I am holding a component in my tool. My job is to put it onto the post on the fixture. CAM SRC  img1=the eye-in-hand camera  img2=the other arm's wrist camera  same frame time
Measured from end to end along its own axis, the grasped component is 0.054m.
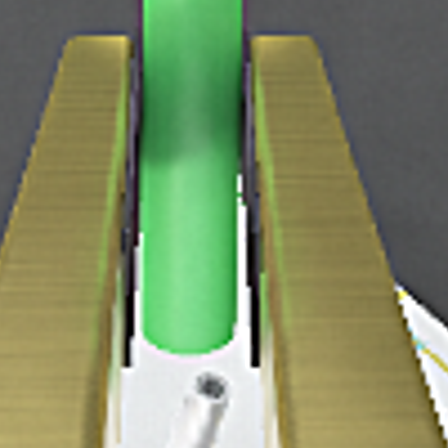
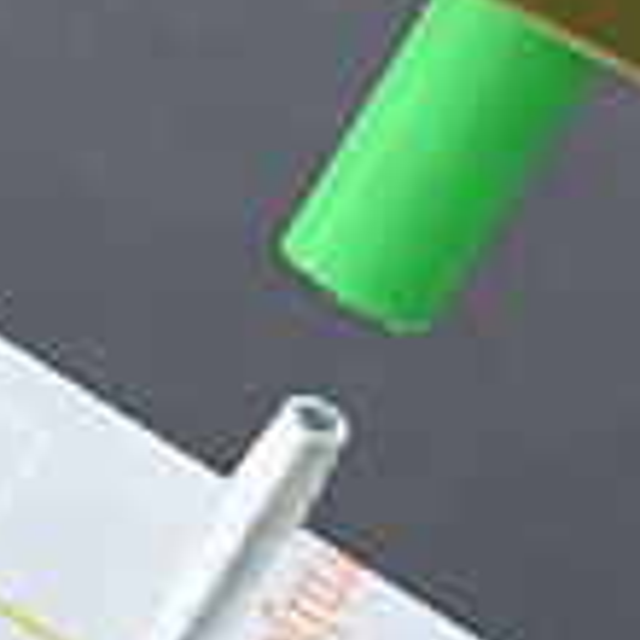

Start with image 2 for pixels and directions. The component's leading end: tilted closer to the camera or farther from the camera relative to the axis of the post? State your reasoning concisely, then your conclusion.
If it were straight, the component would be seen about 61° from end-on
It's seen about 81° from end-on
Its rear end leans 81 - 61 = 20° farther from the camera, so its leading end points closer to the camera
Answer: Closer
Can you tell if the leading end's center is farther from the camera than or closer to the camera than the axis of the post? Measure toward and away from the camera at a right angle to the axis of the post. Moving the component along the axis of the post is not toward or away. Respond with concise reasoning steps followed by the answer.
Image 2: leading end at (351, 291), post at (317, 418)
Image 1: leading end at (188, 330), post at (212, 387)
Let g be the gap along the axis, d the offset away from image 2's camera, and s the offset to the right in image 2
s ≈ -2.0 mm
In image 2 it looks 6.7 mm out along the axis: 0.85 g + 0.52 d = 6.7
In image 1 it looks -4.0 mm across the axis (right is positive): -0.9 d + 0.43 s = -4.0
Solving: g = 5.7 mm, d = 3.5 mm
Answer: Farther
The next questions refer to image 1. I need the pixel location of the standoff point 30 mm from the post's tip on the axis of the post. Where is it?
(306, 156)
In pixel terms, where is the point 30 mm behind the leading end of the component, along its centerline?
(192, 35)
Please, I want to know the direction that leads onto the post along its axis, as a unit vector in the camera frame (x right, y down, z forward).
[-0.26, 0.83, 0.49]
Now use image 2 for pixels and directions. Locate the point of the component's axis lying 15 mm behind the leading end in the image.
(501, 50)
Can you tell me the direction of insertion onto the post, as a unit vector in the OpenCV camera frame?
[-0.48, 0.67, 0.57]
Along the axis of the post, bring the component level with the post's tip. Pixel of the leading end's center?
(303, 370)
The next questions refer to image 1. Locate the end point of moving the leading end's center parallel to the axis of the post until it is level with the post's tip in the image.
(172, 372)
